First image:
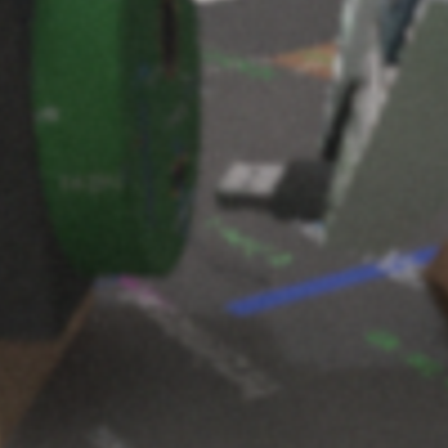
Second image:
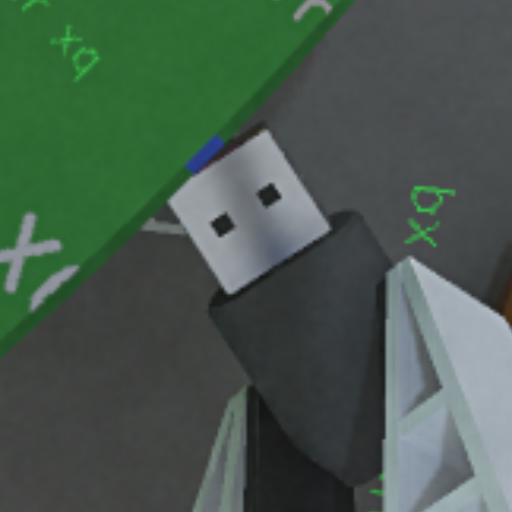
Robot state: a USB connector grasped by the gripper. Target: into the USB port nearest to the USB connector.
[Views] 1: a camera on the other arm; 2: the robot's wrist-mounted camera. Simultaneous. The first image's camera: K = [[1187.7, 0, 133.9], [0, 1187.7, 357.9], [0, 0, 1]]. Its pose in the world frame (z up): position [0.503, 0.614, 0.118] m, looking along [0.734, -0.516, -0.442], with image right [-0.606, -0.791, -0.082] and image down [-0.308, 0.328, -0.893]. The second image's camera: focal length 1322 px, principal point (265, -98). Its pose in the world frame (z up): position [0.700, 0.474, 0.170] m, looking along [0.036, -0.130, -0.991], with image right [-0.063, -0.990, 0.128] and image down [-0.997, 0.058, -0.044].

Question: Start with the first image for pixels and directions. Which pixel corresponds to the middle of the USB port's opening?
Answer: (179, 174)

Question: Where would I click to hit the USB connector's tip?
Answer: (225, 186)

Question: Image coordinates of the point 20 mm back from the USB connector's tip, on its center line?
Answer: (321, 191)

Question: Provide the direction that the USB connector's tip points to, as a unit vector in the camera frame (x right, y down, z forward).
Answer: [-0.92, -0.11, 0.39]

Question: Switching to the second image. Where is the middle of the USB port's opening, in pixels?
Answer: (148, 88)

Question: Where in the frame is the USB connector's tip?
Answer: (214, 155)

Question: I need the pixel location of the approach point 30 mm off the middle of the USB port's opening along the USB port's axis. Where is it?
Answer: (361, 314)

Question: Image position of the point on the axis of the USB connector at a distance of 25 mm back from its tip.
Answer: (351, 367)

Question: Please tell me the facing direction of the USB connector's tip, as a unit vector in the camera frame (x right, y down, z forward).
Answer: [-0.54, -0.84, -0.04]

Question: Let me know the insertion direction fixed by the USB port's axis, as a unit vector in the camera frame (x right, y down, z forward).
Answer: [-0.68, -0.73, -0.05]

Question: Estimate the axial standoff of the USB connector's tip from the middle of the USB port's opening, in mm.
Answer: 9 mm

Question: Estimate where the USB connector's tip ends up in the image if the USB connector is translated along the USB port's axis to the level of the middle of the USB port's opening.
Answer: (148, 85)

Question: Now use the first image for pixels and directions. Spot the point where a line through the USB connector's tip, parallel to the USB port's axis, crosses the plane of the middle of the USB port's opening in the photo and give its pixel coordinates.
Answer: (179, 186)

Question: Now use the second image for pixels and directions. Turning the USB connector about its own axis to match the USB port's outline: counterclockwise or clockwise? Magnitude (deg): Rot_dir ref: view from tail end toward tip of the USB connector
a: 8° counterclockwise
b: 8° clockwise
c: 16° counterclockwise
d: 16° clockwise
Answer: b

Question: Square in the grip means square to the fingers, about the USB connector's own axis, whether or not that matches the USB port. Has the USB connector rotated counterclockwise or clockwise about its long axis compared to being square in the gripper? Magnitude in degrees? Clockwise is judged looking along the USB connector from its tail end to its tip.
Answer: clockwise, 23°

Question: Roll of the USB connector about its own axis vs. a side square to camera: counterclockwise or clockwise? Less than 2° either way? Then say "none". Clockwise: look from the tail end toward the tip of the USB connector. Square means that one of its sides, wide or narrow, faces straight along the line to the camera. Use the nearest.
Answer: counterclockwise

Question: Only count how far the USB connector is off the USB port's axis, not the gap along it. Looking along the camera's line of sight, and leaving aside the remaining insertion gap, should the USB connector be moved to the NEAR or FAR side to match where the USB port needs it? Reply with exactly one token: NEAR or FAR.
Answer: NEAR

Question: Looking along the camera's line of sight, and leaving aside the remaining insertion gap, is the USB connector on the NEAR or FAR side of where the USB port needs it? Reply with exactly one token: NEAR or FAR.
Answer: FAR
